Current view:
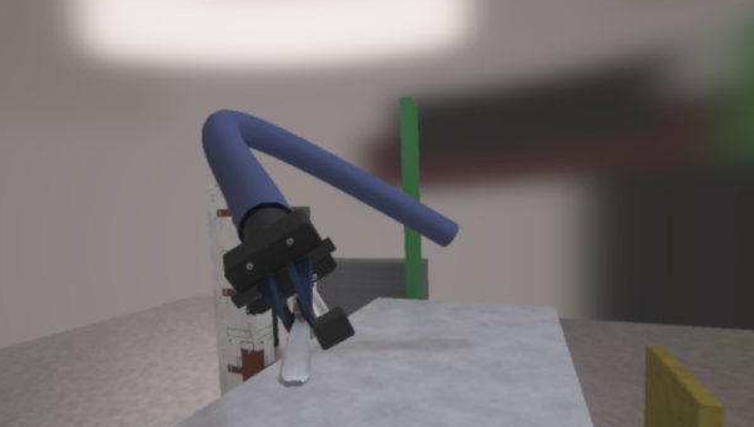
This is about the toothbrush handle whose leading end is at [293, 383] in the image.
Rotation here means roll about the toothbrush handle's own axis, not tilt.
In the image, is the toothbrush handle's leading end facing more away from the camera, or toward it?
Toward

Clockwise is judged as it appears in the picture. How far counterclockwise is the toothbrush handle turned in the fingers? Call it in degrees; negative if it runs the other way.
-29

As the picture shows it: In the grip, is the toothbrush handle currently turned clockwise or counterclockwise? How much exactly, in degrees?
Clockwise, 29°

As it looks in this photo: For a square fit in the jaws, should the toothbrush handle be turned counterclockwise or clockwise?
Counterclockwise
